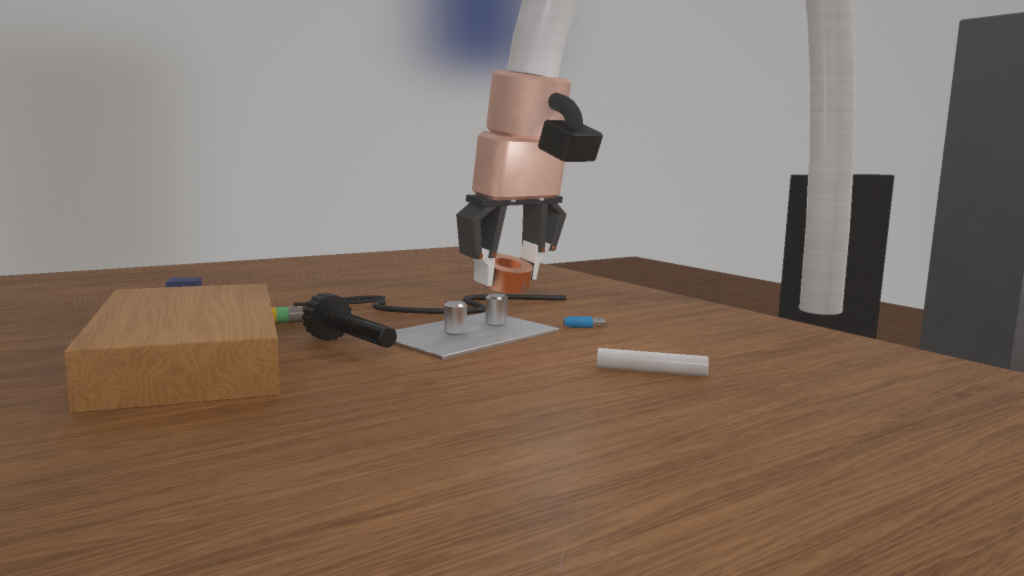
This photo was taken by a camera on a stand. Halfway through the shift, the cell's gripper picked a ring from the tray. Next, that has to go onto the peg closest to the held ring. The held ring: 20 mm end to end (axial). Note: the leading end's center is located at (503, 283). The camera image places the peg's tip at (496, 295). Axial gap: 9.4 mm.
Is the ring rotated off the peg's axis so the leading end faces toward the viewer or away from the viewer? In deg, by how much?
10.4° away

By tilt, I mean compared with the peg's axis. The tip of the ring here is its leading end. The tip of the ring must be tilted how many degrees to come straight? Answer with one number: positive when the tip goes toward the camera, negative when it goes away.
+10.4°
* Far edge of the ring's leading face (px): (504, 275)

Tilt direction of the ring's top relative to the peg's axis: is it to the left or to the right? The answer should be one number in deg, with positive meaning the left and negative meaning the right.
-9.4

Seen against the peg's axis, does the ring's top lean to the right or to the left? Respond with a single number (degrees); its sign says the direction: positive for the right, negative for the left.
9.4
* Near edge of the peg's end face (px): (496, 297)

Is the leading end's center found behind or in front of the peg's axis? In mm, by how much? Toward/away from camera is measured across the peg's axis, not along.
Unclear from this view: probably between 8.0 mm in front and 12.0 mm behind. I'd look again from closer, or from another side.
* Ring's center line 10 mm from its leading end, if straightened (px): (503, 272)
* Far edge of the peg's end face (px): (496, 293)
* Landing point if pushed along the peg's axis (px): (503, 293)
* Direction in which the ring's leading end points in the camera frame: [-0.19, 0.92, 0.35]

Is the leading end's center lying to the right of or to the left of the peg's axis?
Right
